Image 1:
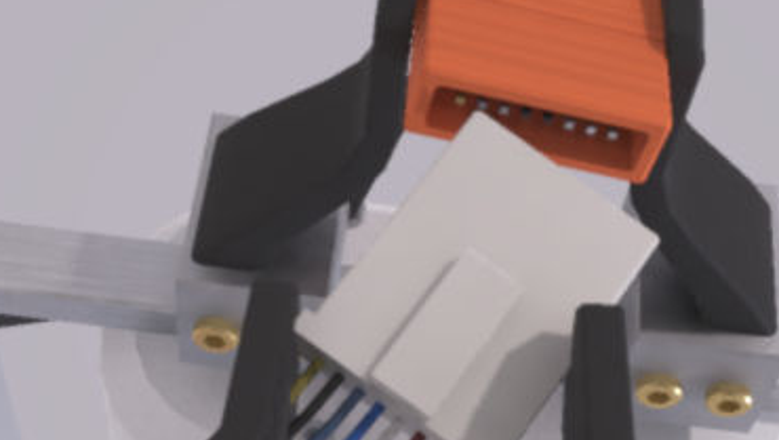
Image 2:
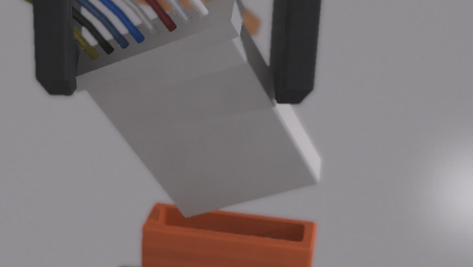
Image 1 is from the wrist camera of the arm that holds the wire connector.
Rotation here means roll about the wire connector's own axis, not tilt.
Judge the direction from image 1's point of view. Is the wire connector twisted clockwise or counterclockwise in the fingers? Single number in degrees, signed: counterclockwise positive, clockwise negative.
-9
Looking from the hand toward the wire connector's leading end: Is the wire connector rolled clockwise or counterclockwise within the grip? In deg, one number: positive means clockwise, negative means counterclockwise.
+9
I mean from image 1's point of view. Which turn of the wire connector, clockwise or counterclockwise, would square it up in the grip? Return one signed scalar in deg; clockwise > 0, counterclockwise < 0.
-9
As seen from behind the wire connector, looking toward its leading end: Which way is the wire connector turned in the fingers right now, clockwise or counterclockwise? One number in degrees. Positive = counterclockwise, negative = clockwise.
-9
